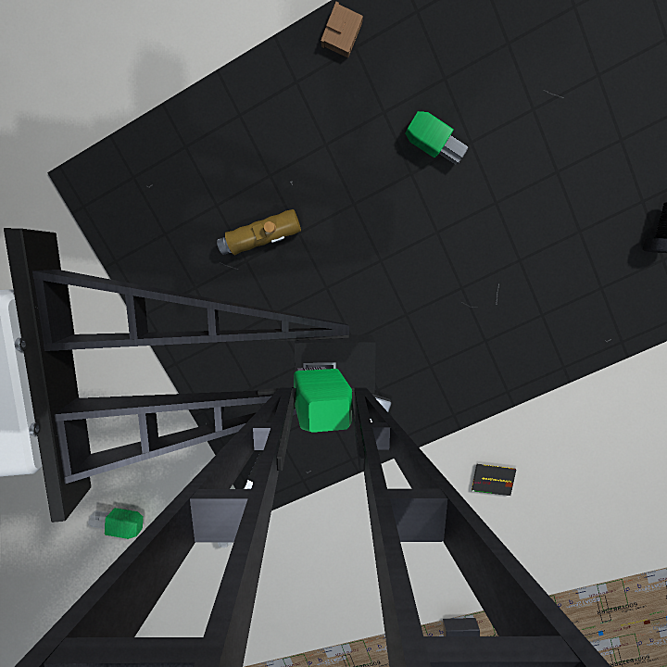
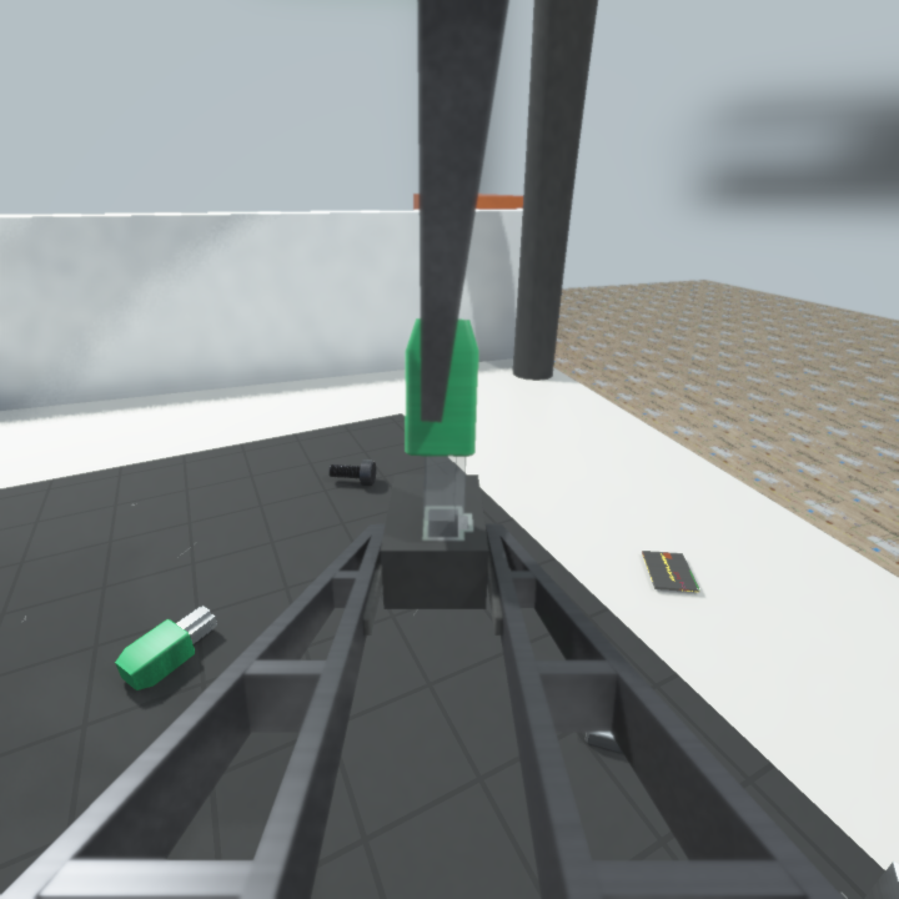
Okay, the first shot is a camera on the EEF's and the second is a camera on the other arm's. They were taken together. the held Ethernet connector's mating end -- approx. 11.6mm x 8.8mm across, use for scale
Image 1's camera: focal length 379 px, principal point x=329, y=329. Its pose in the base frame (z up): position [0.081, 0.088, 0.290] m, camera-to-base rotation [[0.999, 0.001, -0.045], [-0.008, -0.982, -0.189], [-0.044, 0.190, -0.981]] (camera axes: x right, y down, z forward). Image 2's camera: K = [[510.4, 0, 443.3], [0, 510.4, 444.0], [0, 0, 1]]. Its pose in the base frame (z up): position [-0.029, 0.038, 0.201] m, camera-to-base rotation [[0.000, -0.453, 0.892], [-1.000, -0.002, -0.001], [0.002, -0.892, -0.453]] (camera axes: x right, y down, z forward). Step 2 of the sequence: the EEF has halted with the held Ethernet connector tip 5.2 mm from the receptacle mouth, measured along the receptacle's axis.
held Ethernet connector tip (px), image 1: x=311, y=374
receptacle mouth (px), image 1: x=319, y=372
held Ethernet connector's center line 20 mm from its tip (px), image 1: x=318, y=391
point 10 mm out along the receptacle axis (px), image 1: x=319, y=380
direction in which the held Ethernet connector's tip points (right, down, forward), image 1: [-0.18, -0.20, 0.96]
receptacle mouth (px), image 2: x=443, y=522
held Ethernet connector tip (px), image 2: x=439, y=511
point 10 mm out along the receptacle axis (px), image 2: x=443, y=485
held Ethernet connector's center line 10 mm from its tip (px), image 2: x=440, y=468
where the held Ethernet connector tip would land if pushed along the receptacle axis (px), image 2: x=439, y=530
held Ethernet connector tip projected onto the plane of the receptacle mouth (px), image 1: x=311, y=371

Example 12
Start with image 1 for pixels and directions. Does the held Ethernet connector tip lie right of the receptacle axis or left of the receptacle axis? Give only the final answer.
left

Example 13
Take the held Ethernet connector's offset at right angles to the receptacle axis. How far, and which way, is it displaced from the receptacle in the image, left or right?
4 mm left

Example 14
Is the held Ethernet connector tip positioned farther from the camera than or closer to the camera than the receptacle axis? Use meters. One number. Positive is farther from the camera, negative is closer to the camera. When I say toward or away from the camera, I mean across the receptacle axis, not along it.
0.000
